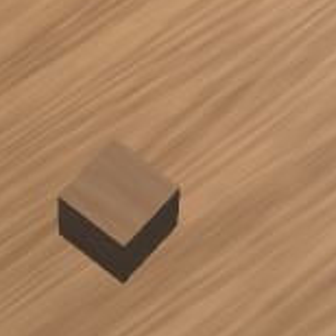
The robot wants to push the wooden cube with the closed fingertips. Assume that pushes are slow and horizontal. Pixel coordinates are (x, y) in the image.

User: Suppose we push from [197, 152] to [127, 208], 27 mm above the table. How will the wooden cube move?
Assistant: It slides, and turns clockwise by about 35° (seen from above).

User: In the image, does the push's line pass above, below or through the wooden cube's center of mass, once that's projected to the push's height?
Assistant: Below it

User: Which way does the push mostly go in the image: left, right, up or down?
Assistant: left
